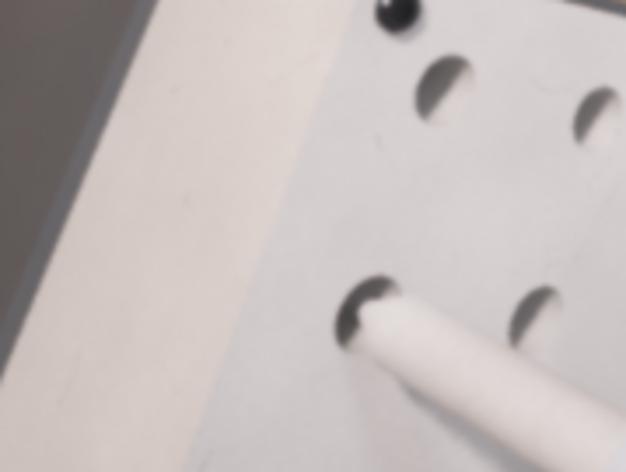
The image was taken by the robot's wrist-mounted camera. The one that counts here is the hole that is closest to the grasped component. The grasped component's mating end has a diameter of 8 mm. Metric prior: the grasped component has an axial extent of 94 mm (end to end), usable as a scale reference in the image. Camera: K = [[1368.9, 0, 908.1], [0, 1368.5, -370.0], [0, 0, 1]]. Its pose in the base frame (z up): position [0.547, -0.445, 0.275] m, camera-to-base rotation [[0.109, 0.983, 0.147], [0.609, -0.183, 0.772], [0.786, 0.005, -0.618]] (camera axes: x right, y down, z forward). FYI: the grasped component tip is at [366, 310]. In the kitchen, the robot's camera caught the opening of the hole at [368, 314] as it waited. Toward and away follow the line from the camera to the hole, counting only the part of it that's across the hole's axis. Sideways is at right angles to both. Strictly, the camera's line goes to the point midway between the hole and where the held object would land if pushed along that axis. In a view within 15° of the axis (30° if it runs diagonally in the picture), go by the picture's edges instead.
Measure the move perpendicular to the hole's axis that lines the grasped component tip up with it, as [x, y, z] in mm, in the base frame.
[0.7, 0.3, 0.0]
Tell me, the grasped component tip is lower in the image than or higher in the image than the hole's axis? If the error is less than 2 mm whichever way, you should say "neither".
neither
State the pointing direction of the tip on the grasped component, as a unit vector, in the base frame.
[-0.04, -0.01, -1.00]
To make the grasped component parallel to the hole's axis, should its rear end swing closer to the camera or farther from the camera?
closer
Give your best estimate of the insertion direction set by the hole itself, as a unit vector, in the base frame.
[0.00, 0.00, -1.00]
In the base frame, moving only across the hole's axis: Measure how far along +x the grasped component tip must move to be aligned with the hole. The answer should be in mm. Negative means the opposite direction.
0.7
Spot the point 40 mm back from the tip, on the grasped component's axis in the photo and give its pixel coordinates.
[589, 445]
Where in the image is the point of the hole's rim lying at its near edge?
[343, 299]
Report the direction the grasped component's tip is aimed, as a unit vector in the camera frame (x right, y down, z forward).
[-0.80, -0.04, 0.60]
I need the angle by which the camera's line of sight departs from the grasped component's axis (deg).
41°
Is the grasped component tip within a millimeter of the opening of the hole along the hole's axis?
yes
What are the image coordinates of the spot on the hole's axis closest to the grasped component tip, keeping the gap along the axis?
[369, 314]
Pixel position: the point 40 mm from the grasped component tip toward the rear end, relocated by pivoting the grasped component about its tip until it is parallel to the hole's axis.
[583, 435]
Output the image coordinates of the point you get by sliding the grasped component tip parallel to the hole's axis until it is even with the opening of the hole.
[365, 310]
